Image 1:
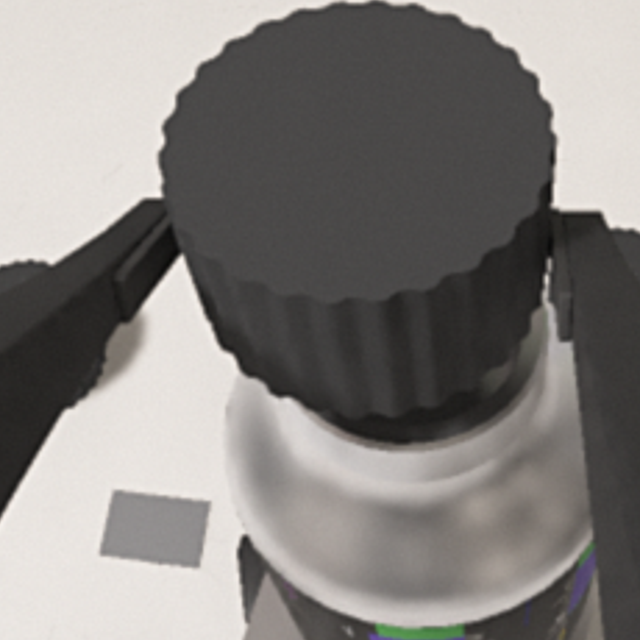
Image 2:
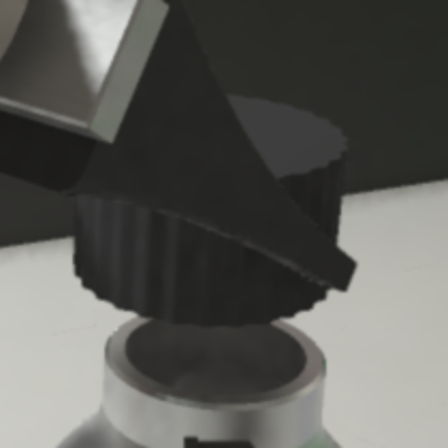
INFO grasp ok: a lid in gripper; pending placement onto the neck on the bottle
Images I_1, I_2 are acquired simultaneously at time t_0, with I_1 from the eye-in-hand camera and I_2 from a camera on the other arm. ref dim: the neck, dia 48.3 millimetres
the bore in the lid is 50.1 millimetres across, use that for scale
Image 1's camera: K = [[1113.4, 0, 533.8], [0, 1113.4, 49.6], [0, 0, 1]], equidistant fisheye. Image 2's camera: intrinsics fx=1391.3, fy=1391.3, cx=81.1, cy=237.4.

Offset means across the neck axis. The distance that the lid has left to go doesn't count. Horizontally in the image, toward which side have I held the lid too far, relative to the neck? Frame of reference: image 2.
The left.
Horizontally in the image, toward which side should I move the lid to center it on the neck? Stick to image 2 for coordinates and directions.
The right.
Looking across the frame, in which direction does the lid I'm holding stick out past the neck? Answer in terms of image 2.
To the left.
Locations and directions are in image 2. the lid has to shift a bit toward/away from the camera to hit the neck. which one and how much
toward, 3 mm
